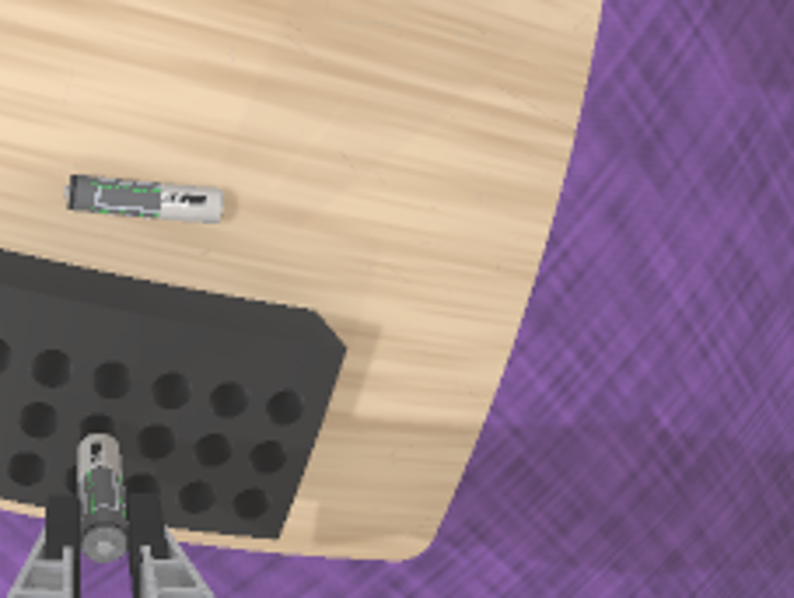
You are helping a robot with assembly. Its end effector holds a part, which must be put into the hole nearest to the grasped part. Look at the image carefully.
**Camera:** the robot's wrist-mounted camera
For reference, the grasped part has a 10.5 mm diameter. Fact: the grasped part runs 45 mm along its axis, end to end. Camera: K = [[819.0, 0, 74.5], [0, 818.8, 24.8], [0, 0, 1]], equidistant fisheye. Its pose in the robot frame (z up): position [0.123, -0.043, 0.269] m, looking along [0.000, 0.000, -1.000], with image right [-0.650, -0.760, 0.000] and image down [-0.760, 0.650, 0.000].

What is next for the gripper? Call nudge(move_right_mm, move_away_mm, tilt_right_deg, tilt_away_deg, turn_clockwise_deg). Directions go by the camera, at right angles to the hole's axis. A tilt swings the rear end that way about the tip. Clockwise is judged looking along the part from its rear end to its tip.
nudge(0.0, 0.0, 0, 0, 0)
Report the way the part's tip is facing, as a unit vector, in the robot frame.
[0.00, 0.00, -1.00]
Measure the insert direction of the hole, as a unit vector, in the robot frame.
[0.00, 0.00, -1.00]
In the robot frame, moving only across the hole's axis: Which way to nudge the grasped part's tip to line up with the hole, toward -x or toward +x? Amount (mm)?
0.0 mm
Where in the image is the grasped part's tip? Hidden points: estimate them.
(99, 449)
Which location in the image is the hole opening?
(98, 432)
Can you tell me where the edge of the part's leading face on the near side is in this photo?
(98, 433)
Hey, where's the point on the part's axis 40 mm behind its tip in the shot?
(103, 535)
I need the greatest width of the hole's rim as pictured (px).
42 px
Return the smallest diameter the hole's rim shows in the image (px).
35 px
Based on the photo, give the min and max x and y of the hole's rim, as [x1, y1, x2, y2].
[77, 414, 118, 449]
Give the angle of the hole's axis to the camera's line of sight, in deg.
28.5°
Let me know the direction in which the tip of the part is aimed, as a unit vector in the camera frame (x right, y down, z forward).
[0.00, 0.00, 1.00]
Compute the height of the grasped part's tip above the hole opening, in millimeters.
9.9 mm
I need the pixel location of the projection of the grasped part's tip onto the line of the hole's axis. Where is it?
(99, 449)
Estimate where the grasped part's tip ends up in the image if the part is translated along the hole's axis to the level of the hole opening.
(98, 432)
